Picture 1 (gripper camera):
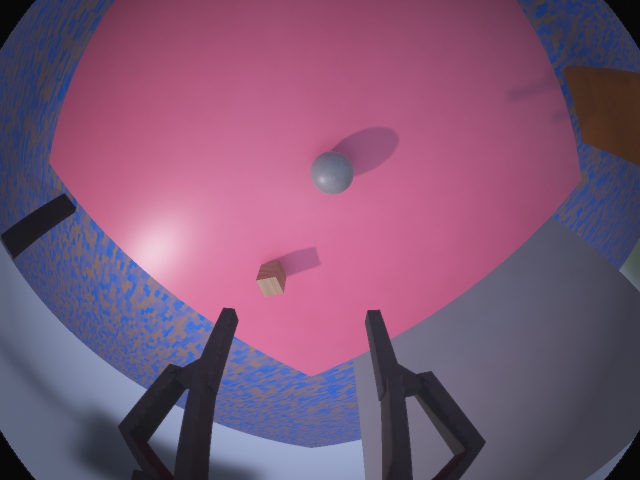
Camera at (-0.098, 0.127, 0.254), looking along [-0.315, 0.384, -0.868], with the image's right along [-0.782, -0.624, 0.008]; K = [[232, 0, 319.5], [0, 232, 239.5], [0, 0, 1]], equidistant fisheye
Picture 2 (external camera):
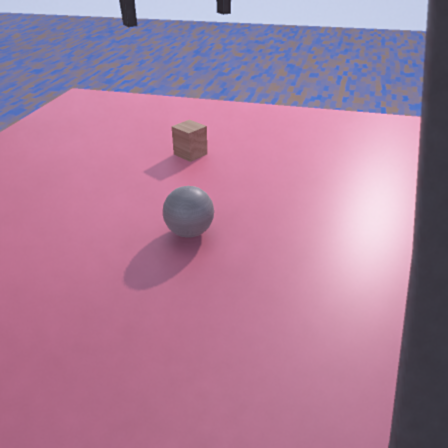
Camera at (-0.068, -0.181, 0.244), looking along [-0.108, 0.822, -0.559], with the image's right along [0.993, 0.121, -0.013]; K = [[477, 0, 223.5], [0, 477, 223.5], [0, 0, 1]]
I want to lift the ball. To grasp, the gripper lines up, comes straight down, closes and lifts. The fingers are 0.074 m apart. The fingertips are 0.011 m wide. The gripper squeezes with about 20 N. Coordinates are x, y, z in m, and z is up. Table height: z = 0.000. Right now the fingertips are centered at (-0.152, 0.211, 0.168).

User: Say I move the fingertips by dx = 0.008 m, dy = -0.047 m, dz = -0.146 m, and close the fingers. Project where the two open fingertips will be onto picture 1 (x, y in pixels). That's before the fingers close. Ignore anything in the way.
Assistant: (294, 175) and (366, 176)

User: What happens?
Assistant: It's held firmly, and lifts cleanly.

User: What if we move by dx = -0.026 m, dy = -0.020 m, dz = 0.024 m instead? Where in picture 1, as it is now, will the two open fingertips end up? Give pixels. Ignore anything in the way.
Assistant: (289, 354) and (431, 345)

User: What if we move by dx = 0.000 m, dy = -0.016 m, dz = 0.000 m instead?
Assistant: (248, 300) and (386, 300)

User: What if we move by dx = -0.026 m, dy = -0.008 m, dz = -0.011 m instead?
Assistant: (282, 314) and (398, 312)

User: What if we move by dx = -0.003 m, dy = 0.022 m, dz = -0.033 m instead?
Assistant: (240, 298) and (340, 300)

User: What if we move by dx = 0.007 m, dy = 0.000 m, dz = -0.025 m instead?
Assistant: (237, 281) and (352, 282)

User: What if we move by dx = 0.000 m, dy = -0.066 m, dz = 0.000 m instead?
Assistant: (302, 236) and (457, 236)

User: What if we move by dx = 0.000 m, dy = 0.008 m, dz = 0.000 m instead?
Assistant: (231, 320) and (356, 323)
